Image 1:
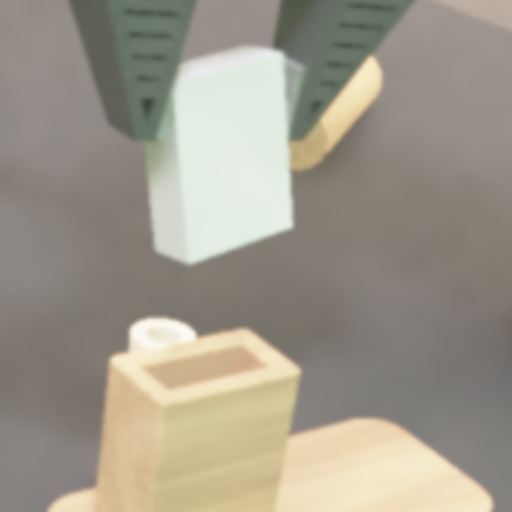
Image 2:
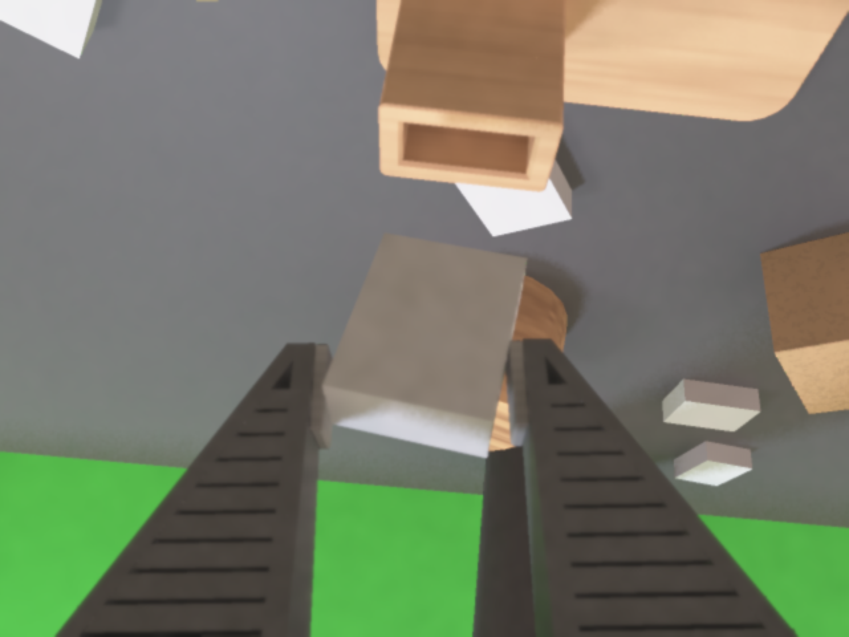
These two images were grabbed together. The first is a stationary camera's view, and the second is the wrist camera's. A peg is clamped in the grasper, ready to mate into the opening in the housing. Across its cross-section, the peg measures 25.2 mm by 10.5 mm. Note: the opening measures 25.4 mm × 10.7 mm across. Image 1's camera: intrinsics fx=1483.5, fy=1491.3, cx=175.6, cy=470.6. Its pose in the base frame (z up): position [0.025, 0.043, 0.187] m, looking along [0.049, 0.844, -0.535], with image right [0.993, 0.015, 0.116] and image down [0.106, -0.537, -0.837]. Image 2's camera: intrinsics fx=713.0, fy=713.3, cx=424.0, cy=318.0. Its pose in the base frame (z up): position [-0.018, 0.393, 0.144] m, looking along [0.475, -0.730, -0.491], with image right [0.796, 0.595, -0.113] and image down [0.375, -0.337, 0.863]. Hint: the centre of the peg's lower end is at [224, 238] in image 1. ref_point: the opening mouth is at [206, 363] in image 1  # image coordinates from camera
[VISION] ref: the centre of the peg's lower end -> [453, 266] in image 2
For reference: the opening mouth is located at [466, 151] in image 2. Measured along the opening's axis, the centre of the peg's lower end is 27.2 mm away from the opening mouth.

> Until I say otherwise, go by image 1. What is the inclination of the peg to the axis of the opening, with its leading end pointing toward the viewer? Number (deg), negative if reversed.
+3
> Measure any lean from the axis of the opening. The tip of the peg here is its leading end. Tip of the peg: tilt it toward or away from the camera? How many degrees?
Away, 3°
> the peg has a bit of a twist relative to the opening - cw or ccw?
ccw
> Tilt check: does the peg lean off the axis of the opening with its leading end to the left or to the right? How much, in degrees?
12 degrees right
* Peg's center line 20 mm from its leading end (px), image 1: [216, 135]
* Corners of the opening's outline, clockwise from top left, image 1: [139, 363], [241, 340], [272, 364], [168, 388]
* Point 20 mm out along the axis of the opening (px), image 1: [219, 273]
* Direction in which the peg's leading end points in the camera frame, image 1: [0.09, 0.87, 0.48]
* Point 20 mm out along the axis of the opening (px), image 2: [457, 233]
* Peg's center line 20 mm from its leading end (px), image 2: [427, 353]
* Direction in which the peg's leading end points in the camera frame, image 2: [0.24, -0.74, 0.62]
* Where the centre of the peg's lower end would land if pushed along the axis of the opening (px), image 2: [466, 151]
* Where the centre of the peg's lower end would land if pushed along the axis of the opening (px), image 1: [206, 363]
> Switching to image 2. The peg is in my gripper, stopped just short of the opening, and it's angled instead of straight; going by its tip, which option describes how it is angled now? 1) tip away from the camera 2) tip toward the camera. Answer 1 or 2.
1
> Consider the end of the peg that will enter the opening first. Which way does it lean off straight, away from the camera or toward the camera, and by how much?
Away from the camera, 10°
